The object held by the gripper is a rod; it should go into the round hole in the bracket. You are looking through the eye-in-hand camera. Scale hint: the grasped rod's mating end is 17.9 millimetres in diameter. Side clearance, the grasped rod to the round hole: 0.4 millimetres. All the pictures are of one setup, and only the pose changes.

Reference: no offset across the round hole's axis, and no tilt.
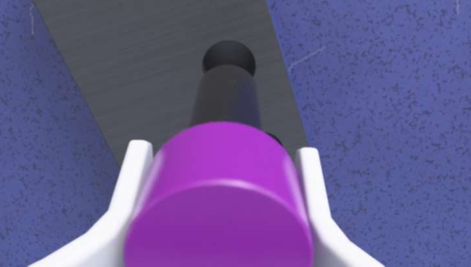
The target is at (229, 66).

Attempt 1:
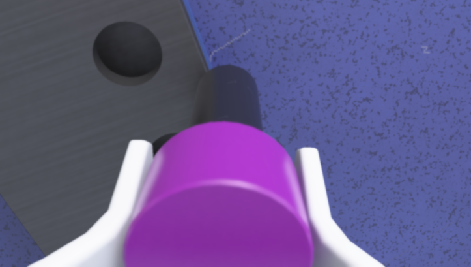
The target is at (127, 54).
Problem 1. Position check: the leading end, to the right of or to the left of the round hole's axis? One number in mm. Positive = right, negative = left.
+27.2
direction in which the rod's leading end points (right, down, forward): [-0.05, -0.41, 0.91]

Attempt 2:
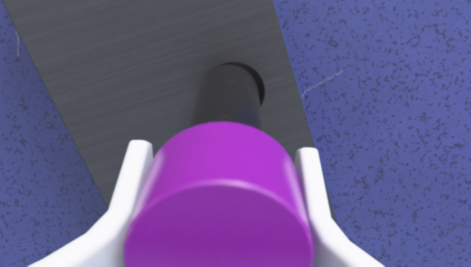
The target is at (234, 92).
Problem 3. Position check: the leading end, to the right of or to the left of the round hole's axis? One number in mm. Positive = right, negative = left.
-1.8
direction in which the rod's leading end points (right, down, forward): [-0.05, -0.41, 0.91]

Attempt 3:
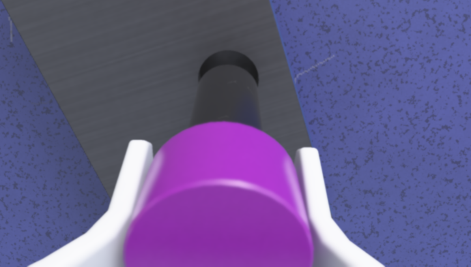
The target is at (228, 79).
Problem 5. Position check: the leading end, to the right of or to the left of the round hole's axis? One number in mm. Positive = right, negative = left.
0.0
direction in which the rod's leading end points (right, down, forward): [-0.05, -0.41, 0.91]

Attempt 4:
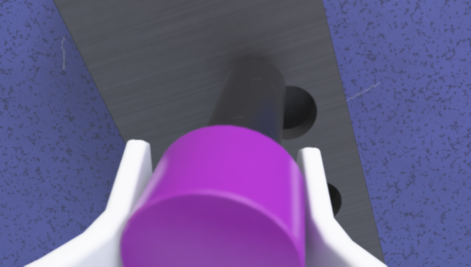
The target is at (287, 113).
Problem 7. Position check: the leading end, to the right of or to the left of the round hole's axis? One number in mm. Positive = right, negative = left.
-8.2
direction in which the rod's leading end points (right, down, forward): [0.09, -0.45, 0.89]

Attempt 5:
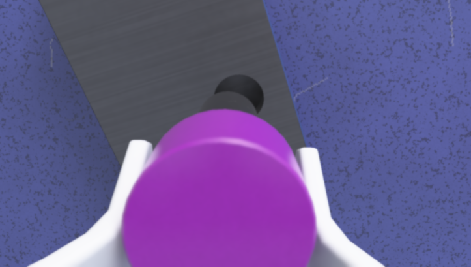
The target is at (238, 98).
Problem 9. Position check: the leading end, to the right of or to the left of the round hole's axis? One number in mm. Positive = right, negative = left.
-3.6
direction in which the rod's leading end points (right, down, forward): [-0.05, -0.22, 0.97]
